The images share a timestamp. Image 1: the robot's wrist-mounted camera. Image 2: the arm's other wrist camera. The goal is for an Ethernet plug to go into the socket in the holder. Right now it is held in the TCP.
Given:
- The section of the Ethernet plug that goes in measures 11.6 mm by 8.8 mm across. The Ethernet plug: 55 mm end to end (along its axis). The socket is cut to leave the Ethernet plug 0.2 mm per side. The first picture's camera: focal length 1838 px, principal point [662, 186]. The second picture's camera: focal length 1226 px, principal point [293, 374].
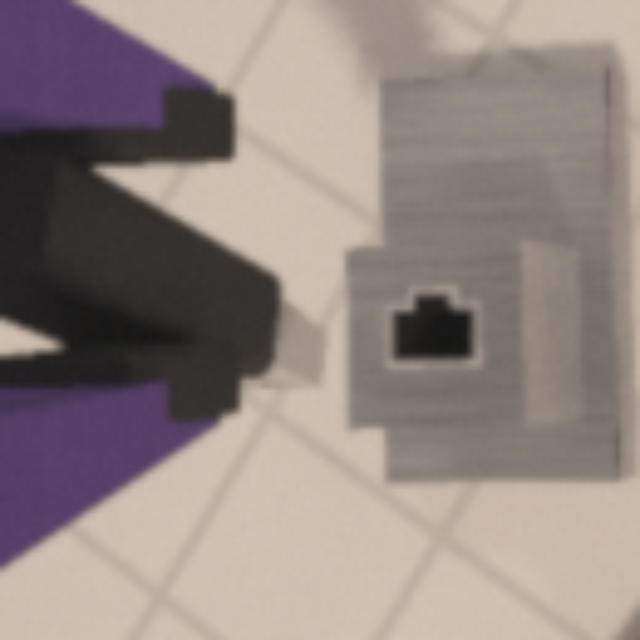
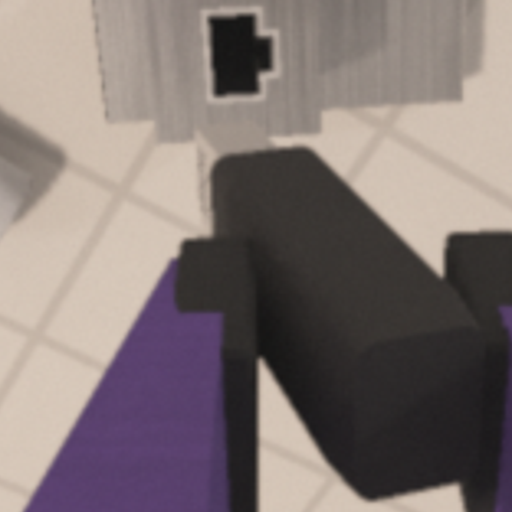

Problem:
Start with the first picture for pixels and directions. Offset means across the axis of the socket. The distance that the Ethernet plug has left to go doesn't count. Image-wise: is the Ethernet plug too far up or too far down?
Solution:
Too far down
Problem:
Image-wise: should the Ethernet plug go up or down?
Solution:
Up
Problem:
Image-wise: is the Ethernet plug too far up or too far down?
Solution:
Too far down
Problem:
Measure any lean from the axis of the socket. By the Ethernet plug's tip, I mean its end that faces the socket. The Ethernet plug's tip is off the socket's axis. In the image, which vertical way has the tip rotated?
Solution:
Down
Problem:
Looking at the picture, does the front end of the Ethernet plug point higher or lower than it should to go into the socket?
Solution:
lower
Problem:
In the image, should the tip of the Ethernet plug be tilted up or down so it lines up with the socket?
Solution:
up
